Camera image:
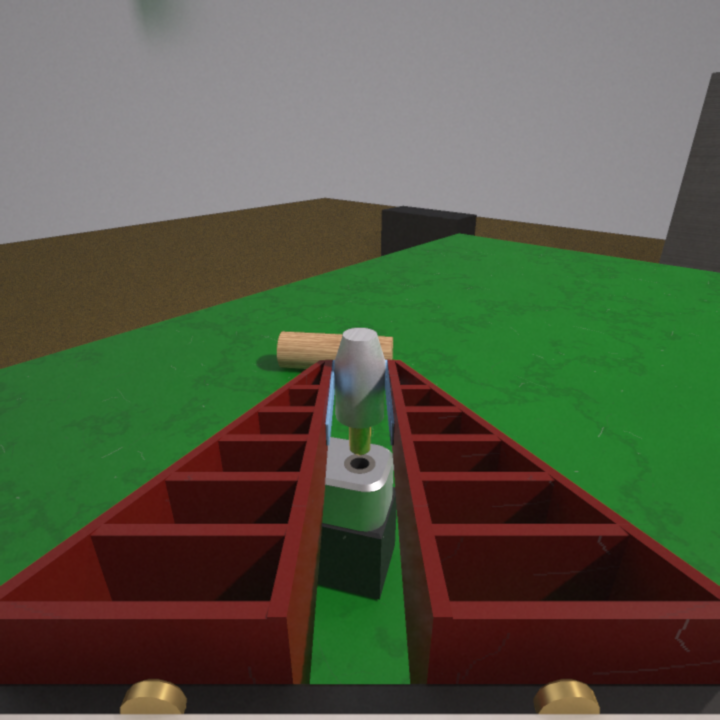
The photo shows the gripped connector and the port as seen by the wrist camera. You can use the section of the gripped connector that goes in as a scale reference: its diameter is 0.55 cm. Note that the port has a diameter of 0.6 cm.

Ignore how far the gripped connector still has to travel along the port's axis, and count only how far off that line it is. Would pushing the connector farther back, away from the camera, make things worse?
No
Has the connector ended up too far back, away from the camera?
No
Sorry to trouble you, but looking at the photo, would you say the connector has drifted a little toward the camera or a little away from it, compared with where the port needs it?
toward
